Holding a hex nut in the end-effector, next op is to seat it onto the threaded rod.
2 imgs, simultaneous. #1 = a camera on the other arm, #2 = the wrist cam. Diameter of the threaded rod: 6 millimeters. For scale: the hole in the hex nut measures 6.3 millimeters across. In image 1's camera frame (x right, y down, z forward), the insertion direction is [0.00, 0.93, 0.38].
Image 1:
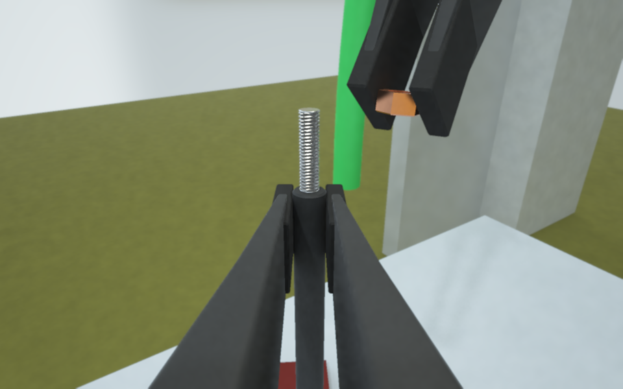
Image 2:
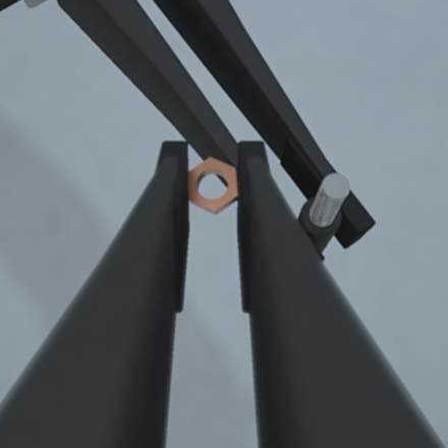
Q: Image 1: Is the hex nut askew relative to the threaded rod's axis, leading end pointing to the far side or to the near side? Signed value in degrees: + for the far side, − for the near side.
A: -3.9
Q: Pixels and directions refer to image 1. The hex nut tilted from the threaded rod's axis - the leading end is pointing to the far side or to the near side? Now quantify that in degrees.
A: near side, 3.9 degrees
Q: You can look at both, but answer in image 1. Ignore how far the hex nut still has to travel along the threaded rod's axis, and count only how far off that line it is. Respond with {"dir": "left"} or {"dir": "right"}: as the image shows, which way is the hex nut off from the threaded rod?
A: {"dir": "right"}
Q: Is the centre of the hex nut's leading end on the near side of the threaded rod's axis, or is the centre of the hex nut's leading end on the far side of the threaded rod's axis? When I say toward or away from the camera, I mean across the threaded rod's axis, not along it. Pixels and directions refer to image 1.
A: near side
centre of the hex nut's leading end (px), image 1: (398,113)
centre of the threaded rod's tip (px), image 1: (309,109)
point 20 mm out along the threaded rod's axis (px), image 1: (309,30)
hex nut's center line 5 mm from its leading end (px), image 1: (401,92)
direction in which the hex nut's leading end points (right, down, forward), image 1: [-0.08, 0.94, 0.32]
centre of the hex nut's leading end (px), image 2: (213,188)
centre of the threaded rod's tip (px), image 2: (336,186)
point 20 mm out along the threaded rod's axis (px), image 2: (352,152)
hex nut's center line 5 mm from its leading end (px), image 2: (212,183)
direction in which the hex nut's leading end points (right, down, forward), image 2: [0.07, 0.26, 0.96]
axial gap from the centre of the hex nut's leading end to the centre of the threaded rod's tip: 2 mm
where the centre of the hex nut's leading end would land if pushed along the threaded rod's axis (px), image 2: (214,191)
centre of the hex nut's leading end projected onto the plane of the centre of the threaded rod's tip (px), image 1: (397,119)
